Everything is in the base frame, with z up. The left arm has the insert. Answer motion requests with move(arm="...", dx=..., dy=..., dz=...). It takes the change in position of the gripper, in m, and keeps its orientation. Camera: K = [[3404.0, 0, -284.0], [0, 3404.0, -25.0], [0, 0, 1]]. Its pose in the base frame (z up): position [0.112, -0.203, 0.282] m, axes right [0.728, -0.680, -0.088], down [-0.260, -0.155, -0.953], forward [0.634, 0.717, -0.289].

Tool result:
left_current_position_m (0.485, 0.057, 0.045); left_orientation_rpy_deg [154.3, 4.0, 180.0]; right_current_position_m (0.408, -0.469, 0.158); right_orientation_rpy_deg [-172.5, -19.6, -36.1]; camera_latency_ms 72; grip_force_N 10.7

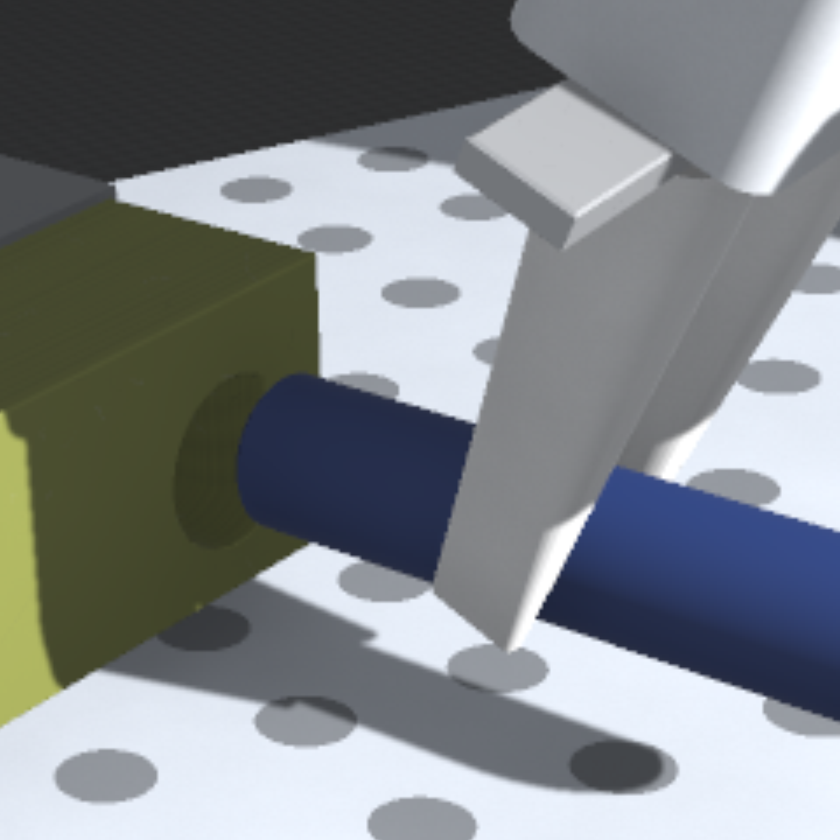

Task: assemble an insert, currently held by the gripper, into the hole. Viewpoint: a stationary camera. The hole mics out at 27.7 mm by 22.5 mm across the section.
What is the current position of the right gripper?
(0.408, -0.469, 0.158)
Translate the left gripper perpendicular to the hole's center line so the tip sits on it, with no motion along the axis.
move(arm="left", dx=-0.004, dy=0.000, dz=-0.003)
